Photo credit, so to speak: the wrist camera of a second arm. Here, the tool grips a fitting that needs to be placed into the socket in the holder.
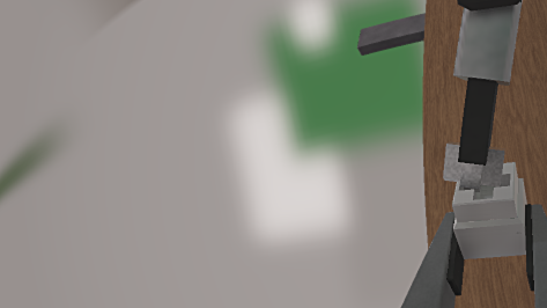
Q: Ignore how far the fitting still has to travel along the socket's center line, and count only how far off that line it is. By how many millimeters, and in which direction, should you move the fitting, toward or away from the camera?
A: 15.3 mm away from the camera
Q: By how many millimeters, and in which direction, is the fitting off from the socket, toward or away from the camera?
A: 15.3 mm toward the camera
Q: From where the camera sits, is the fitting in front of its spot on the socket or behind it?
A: in front
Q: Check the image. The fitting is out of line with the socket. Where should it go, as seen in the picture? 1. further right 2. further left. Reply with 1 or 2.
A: 1
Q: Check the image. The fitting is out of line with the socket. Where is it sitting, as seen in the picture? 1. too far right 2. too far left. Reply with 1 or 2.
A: 2
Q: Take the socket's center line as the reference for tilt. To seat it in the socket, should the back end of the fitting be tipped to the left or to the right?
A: left
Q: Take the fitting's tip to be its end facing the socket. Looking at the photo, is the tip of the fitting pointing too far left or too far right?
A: It's pointing too far left.
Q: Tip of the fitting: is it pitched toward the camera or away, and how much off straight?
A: Toward, 24°
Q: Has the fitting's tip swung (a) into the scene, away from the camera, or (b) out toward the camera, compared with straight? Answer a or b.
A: b
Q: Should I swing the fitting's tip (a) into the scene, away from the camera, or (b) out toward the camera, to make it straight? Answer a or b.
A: a
